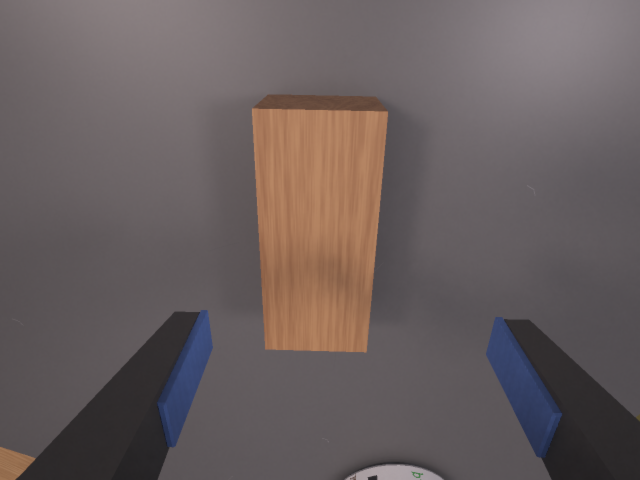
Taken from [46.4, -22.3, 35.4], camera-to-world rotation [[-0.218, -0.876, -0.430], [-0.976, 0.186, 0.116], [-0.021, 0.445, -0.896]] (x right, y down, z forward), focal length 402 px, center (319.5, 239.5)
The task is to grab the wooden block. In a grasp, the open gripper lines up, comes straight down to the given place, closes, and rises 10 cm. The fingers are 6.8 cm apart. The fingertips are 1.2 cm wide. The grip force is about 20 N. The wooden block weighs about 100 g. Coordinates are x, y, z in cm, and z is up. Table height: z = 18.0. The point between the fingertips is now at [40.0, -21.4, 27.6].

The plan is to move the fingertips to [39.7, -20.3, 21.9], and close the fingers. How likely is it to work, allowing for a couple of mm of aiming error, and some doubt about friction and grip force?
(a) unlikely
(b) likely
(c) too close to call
c
